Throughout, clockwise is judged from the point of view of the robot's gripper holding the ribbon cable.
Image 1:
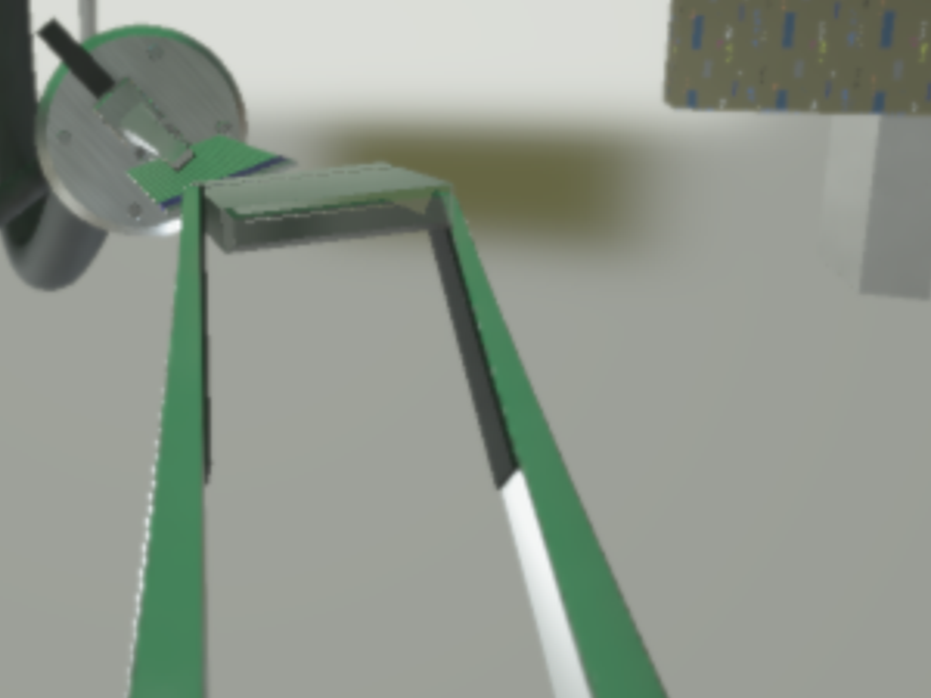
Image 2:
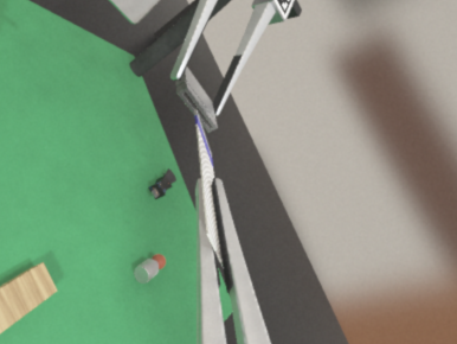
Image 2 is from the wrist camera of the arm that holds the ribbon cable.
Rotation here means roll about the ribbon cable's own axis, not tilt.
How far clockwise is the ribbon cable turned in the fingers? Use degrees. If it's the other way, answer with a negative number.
-22.8
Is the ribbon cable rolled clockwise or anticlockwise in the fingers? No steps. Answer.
anticlockwise
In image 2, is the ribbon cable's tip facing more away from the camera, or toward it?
away
